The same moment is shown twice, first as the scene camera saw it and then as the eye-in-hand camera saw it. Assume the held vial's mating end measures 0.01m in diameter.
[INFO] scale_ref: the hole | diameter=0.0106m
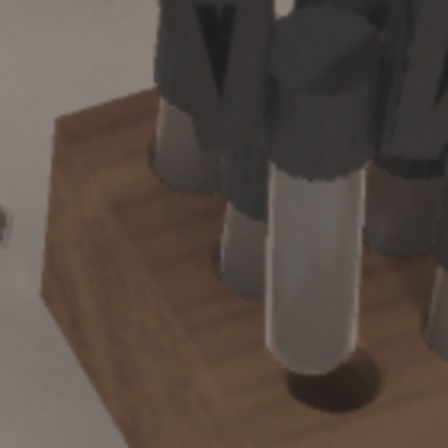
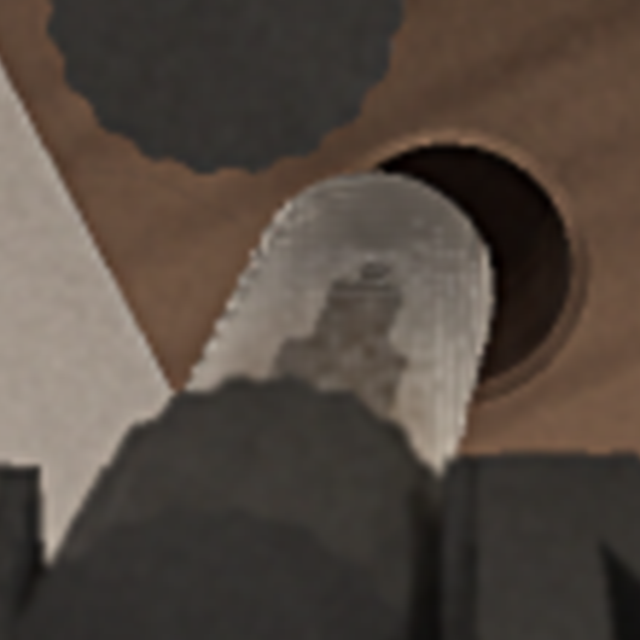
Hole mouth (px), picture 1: (333, 372)
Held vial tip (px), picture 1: (310, 342)
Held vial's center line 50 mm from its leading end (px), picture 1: (322, 56)
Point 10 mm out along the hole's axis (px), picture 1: (342, 317)
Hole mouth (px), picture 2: (446, 269)
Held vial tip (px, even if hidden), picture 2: (373, 285)
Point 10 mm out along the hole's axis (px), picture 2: (446, 321)
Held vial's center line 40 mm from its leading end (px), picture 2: (259, 589)
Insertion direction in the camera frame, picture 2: [0.11, -0.25, 0.96]
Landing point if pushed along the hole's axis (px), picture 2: (374, 262)
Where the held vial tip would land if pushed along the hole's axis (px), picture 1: (306, 368)
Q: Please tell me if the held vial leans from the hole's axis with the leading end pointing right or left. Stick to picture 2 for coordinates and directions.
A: Right
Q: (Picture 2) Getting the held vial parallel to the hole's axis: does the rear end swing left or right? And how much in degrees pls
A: Right, 4°
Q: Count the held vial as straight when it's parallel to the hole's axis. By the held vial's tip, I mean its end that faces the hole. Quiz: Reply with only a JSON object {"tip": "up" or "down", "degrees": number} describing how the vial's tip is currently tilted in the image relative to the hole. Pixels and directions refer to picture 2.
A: {"tip": "up", "degrees": 2}
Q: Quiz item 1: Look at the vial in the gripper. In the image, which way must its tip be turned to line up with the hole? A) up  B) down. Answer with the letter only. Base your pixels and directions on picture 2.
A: B
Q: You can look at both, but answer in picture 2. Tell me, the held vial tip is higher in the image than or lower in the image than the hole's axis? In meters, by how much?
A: Higher, 0.0003 m
